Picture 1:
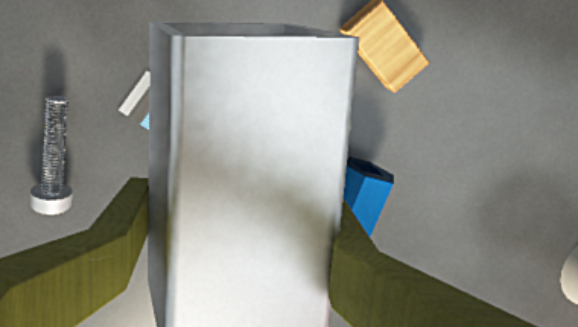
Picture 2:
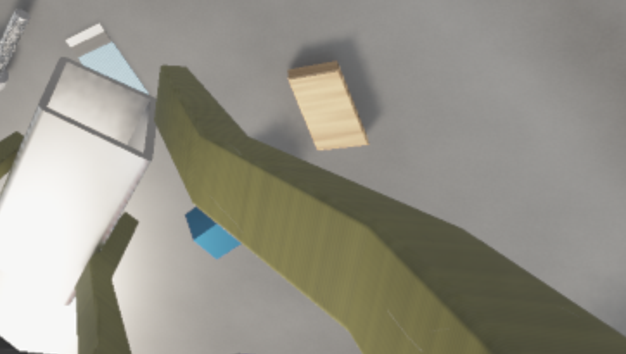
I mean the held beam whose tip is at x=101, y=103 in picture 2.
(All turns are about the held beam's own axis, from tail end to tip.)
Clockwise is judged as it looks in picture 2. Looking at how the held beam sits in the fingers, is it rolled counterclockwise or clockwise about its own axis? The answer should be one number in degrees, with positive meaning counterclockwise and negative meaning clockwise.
17
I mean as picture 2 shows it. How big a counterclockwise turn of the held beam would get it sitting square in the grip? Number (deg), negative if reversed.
-17
